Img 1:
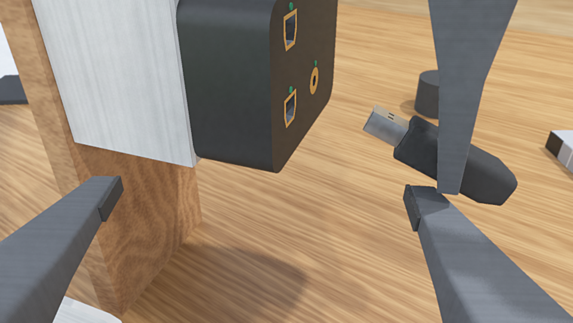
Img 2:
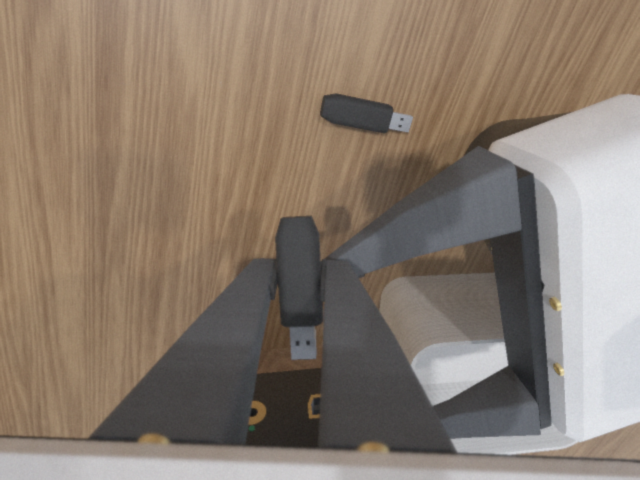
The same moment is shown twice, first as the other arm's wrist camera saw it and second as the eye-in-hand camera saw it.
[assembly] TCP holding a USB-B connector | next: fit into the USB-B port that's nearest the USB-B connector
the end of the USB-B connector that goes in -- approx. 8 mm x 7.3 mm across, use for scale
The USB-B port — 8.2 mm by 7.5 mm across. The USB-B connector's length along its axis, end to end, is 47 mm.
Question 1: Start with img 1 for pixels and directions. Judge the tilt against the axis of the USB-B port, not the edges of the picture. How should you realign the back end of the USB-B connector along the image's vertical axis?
Tilt it up
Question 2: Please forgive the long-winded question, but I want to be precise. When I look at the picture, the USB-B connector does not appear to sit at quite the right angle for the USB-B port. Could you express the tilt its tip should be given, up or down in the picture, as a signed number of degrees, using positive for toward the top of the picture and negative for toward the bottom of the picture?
-19°
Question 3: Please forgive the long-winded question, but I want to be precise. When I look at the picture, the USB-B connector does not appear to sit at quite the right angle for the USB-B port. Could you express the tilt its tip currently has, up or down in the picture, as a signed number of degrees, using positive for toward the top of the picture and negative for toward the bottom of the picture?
+19°
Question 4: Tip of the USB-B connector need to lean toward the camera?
No
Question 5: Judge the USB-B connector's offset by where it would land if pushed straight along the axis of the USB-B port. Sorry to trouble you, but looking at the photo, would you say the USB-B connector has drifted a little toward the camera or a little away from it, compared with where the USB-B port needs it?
away
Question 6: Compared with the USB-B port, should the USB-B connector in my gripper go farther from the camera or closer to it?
It should go closer to the camera.
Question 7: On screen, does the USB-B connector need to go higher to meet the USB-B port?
No
